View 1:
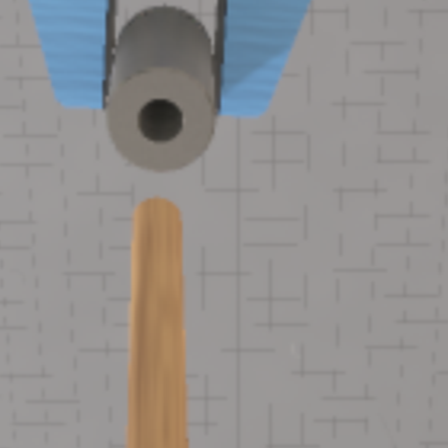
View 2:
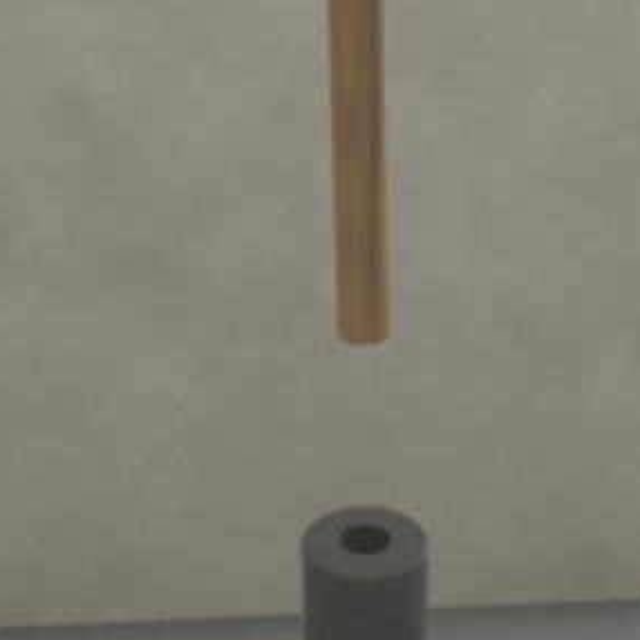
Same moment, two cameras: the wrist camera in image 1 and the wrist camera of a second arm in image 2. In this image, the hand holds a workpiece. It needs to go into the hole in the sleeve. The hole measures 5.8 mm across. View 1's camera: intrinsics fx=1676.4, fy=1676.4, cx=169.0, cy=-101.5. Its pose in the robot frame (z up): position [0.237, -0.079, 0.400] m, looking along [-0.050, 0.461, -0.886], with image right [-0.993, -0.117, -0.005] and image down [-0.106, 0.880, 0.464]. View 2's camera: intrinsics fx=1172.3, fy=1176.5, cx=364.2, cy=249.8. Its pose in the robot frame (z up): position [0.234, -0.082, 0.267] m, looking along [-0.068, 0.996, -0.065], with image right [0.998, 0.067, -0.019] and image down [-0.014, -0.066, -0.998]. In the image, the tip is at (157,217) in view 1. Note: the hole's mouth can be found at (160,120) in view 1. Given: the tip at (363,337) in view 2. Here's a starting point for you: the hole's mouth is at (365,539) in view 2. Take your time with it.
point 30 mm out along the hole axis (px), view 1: (155,210)
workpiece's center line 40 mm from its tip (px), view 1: (157,439)
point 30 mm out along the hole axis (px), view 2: (366,281)
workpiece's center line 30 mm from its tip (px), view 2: (356,47)
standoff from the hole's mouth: 22.1 mm
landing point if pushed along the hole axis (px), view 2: (363,518)
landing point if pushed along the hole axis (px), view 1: (160,151)

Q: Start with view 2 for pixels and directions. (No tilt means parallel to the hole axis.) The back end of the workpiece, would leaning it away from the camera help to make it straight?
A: No

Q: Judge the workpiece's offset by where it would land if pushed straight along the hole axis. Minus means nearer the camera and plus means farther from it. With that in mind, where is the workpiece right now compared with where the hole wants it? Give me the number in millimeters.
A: +4.0 mm

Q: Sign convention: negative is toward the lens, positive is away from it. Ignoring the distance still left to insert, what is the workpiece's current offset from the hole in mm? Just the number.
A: 4.0

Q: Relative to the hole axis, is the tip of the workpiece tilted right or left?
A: right
